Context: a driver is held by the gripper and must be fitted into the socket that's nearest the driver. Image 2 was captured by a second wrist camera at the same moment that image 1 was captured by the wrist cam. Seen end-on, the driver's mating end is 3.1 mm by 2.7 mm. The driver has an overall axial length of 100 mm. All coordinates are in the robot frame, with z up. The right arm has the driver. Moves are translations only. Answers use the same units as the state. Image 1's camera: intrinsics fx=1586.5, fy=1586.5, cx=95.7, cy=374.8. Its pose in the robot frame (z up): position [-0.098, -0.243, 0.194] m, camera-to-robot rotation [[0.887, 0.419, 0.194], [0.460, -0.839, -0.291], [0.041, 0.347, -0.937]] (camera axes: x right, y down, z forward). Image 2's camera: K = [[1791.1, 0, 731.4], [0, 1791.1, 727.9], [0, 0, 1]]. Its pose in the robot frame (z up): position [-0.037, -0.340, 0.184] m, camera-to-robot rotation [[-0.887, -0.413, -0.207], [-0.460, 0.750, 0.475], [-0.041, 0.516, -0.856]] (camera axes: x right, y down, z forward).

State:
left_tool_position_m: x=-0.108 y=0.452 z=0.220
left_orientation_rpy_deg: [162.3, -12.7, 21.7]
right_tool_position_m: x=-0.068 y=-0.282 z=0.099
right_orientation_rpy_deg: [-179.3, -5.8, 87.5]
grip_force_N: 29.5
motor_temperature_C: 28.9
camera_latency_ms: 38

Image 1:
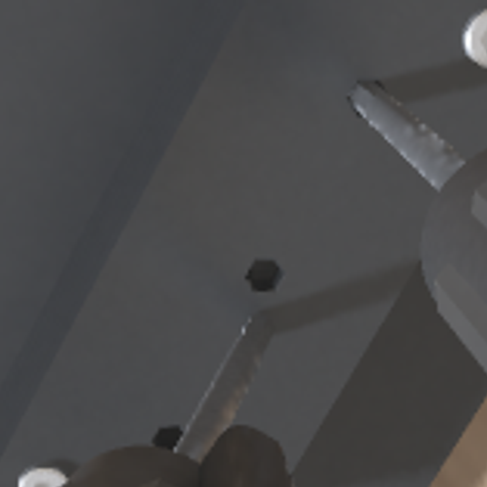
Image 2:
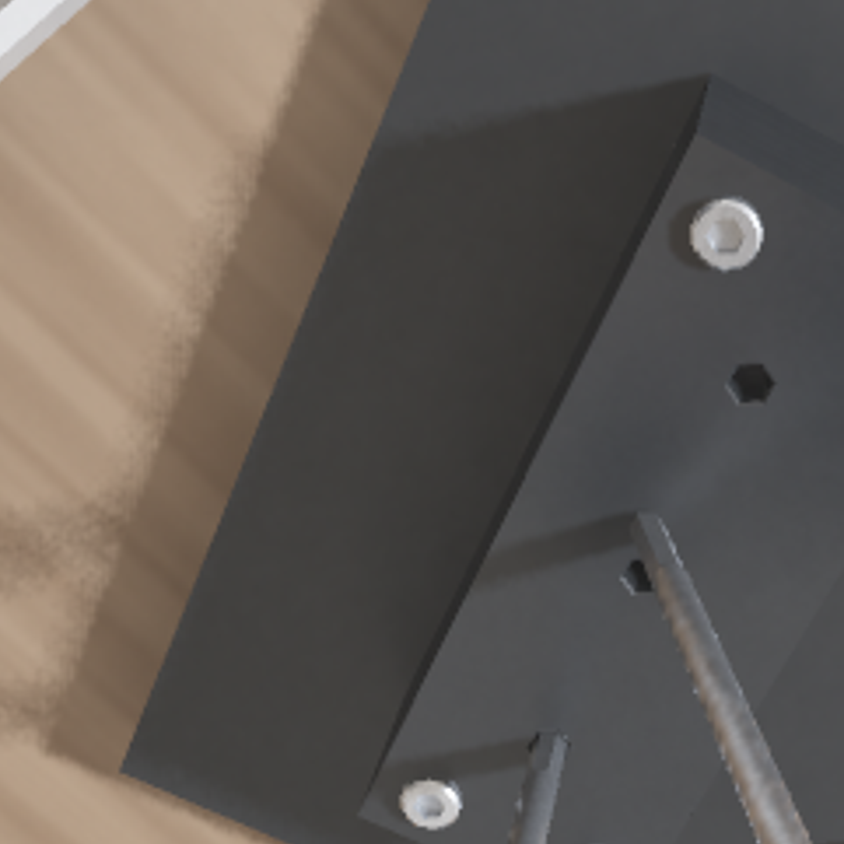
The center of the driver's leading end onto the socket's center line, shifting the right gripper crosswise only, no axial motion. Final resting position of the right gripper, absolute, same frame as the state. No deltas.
x=-0.070 y=-0.277 z=0.099
